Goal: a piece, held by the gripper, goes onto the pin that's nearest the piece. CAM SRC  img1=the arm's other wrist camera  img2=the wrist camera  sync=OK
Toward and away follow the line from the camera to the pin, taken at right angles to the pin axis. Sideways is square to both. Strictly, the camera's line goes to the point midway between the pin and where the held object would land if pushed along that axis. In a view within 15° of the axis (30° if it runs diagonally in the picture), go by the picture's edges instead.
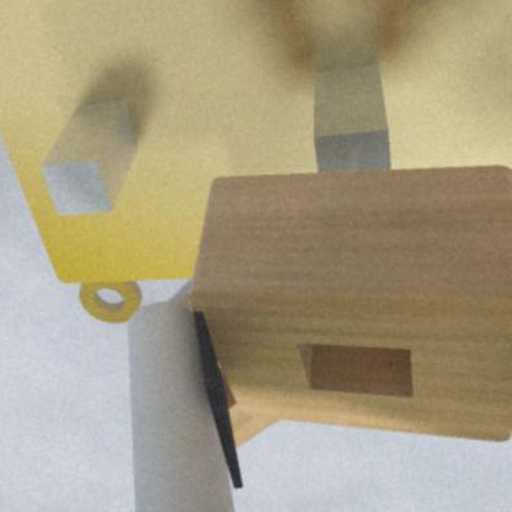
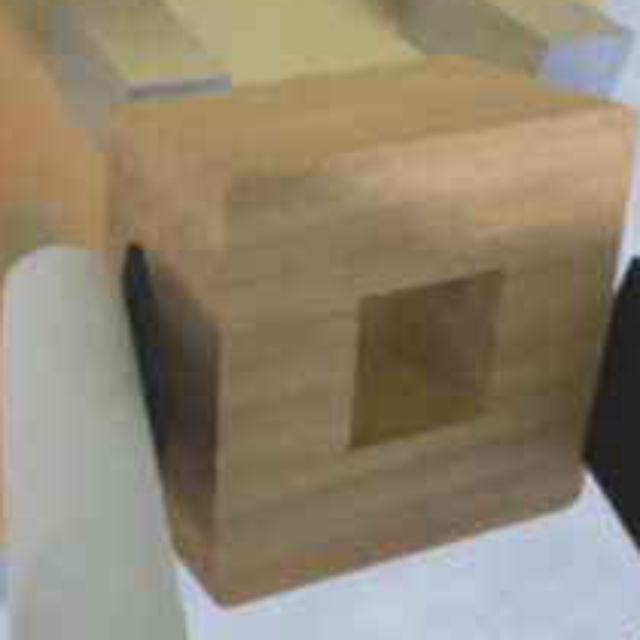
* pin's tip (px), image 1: (353, 163)
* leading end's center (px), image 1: (359, 253)
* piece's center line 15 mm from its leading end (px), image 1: (357, 333)
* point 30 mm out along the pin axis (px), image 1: (359, 260)
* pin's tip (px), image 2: (174, 129)
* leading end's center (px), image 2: (283, 268)
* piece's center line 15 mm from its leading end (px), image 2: (378, 329)
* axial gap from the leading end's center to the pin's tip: 28.2 mm
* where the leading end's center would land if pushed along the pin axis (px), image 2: (174, 129)
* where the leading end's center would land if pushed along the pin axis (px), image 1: (353, 163)

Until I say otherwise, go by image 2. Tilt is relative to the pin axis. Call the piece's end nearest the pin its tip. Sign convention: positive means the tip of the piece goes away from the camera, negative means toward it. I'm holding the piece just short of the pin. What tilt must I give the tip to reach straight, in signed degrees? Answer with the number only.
-9

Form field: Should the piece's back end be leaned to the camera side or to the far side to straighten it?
The back end should be leaned 9° to the far side.

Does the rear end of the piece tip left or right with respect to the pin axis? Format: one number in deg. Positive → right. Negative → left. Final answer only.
13

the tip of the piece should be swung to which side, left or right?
right

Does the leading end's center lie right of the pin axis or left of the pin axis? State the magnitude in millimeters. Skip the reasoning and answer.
0.0 mm

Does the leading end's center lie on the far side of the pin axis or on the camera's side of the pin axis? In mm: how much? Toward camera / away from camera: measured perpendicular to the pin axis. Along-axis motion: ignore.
0.1 mm to the camera's side
